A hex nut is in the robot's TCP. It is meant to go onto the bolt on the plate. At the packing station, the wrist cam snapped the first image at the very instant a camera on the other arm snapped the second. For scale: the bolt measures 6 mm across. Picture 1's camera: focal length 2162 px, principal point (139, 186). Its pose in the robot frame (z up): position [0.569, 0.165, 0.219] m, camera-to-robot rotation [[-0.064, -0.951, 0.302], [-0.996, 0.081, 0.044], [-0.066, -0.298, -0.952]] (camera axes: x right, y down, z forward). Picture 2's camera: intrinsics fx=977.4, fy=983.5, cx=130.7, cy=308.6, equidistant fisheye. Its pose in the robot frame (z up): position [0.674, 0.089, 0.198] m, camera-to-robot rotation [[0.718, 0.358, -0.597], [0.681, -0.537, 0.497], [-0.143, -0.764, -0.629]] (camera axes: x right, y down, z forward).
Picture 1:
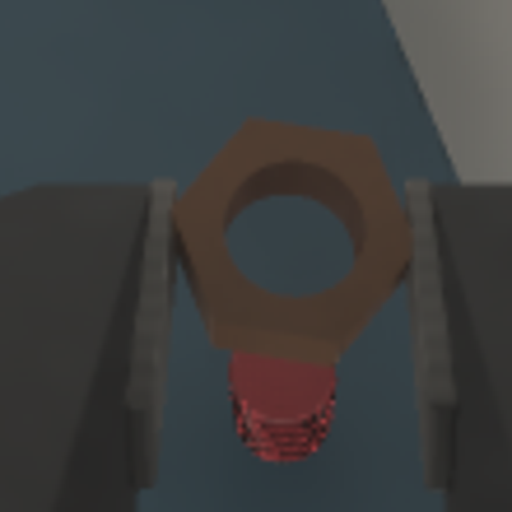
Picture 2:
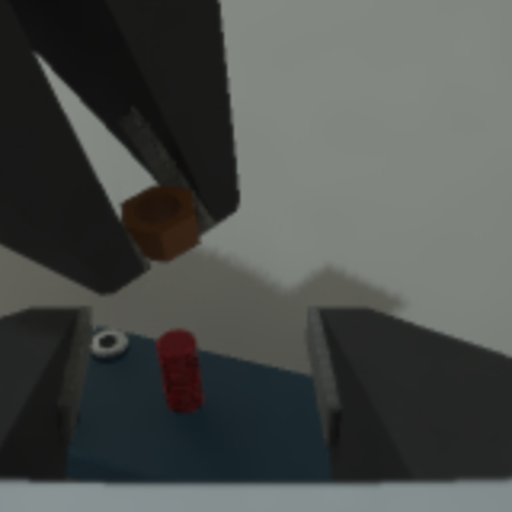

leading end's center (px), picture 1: (287, 258)
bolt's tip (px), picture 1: (282, 371)
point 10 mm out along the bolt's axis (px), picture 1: (281, 328)
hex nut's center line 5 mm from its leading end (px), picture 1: (294, 228)
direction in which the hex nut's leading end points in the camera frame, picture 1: [0.01, 0.30, 0.95]
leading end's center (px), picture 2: (163, 238)
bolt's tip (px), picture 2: (176, 341)
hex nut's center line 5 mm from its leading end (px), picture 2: (157, 209)
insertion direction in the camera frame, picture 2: [0.14, 0.76, 0.63]
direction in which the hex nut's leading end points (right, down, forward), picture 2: [0.19, 0.73, 0.65]
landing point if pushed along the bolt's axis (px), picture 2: (179, 345)
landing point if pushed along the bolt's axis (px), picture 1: (287, 352)
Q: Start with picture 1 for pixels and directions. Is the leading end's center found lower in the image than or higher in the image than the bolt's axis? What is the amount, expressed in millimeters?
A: 1 mm higher
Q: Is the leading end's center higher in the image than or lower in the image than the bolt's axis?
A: higher
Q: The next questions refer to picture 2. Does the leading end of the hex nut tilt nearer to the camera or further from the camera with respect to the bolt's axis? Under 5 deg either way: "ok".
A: ok
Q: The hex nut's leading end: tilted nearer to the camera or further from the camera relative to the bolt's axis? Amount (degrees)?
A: 2 deg further
